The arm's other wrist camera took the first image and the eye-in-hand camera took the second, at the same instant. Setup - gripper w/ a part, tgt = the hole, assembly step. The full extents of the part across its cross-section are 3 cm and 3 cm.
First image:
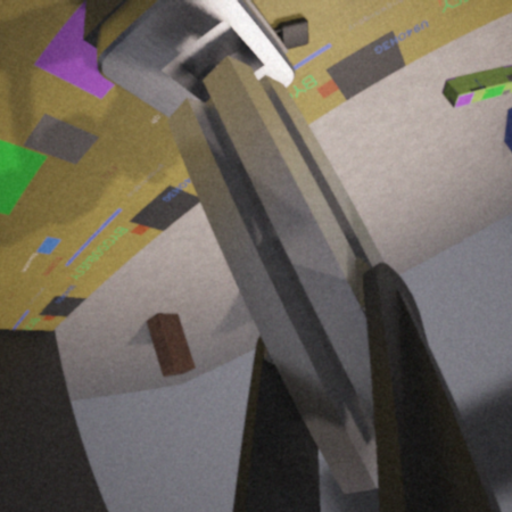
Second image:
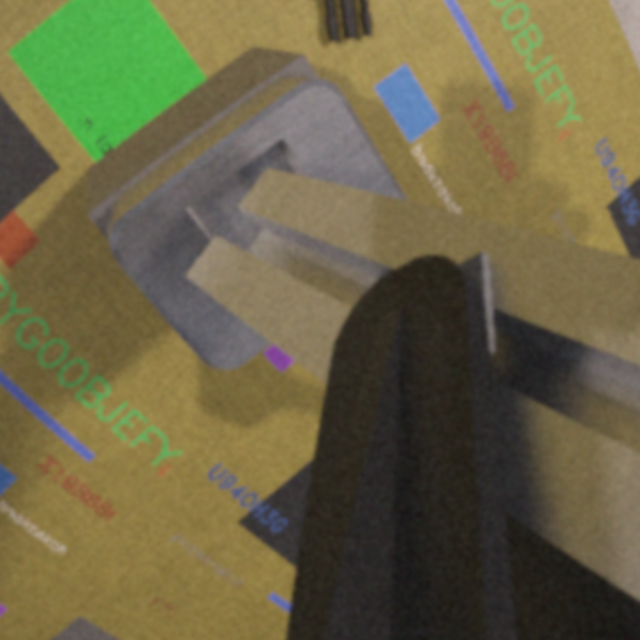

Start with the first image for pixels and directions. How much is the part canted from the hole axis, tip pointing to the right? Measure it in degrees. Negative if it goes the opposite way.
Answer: -3
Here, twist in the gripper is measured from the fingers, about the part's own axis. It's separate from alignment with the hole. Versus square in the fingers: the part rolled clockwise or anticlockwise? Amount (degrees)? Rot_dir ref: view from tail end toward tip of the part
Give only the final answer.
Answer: 0 degrees
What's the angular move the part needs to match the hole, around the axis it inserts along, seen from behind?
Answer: 13 degrees clockwise
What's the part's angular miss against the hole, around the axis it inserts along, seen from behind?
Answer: 13 degrees counterclockwise
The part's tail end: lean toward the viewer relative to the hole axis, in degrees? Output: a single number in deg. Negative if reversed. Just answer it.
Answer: -9
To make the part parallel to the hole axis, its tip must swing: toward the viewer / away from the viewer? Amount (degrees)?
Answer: Away, 9 degrees
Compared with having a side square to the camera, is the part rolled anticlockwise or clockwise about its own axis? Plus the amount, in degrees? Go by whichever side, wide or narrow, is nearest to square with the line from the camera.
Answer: Anticlockwise, 29 degrees
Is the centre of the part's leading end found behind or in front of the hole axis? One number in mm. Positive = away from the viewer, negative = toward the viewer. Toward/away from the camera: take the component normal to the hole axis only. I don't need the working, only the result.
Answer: -6
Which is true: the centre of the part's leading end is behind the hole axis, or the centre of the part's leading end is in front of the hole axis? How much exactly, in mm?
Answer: In front, 6 mm
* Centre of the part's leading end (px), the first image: [226, 99]
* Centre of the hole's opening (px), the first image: [215, 66]
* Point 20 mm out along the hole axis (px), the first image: [228, 96]
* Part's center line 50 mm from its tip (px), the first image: [290, 225]
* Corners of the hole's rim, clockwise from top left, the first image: [161, 70], [225, 19], [265, 65], [207, 106]
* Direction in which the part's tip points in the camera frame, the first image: [-0.44, -0.89, 0.12]
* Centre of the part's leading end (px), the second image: [273, 259]
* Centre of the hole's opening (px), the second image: [267, 218]
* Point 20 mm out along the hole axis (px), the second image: [287, 239]
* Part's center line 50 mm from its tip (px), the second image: [385, 316]
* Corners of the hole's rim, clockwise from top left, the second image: [187, 209], [282, 138], [342, 227], [253, 295]
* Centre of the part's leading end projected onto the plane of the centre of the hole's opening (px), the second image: [248, 228]
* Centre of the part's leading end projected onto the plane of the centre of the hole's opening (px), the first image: [209, 57]
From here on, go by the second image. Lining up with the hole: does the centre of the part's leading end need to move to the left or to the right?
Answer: Right
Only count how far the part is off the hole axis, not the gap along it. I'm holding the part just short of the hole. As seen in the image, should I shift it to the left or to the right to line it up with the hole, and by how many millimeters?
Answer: To the right, 5 mm
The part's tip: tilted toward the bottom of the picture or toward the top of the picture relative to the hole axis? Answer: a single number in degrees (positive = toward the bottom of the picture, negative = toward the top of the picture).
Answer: +5
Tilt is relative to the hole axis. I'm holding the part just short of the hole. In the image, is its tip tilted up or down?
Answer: Down
